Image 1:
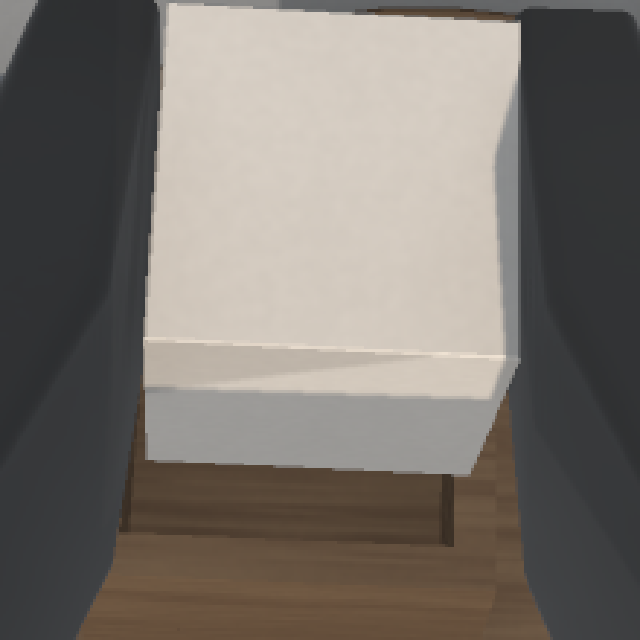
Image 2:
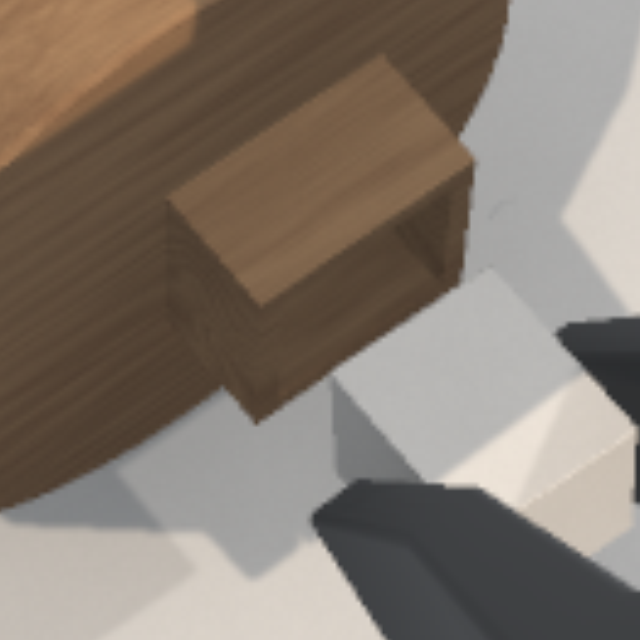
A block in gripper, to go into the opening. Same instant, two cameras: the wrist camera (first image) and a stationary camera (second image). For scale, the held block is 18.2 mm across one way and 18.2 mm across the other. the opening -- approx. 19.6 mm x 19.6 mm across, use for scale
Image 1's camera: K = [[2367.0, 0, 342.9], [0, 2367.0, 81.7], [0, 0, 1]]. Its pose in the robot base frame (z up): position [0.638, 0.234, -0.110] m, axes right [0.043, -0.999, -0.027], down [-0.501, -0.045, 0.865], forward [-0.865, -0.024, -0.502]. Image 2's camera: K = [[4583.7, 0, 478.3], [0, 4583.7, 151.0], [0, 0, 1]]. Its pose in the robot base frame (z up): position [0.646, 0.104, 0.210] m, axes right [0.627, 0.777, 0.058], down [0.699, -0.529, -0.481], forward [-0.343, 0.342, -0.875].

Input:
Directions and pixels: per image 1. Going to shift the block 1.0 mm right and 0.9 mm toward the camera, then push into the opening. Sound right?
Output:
Not yet. That move goes the wrong way. Tilt the block's rear end 5° away from the camera, pivoting on its leading end. Shift the block 1.0 mm left and 0.9 mm toward the camera. Then push it straight in.

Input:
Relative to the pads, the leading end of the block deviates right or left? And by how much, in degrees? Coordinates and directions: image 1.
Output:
left, 3°

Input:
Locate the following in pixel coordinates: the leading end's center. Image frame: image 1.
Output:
(314, 315)

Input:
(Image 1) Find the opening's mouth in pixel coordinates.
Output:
(292, 384)

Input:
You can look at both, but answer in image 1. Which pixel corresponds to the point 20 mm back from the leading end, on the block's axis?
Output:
(336, 185)

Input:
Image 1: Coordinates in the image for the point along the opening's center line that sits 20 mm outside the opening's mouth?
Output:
(302, 238)

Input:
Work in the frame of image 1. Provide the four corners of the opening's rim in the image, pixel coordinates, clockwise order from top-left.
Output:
(142, 233), (454, 246), (453, 546), (119, 533)

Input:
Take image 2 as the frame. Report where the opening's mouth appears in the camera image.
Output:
(364, 294)

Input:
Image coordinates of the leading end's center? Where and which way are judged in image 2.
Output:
(411, 369)

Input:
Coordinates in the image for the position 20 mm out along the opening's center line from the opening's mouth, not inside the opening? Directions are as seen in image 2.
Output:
(501, 451)

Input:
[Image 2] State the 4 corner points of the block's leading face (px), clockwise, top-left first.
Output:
(328, 371), (490, 265), (490, 367), (334, 470)

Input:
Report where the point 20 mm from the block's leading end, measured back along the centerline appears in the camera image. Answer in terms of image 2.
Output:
(546, 521)

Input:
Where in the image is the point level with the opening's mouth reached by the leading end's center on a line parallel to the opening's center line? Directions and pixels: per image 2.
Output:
(355, 304)

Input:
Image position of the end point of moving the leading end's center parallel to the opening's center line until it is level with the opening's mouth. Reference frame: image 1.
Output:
(310, 371)

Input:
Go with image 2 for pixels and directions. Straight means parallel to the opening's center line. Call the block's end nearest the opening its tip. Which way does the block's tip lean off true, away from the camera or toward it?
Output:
Away

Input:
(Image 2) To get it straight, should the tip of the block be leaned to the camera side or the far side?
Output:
Lean it 6° to the camera side.
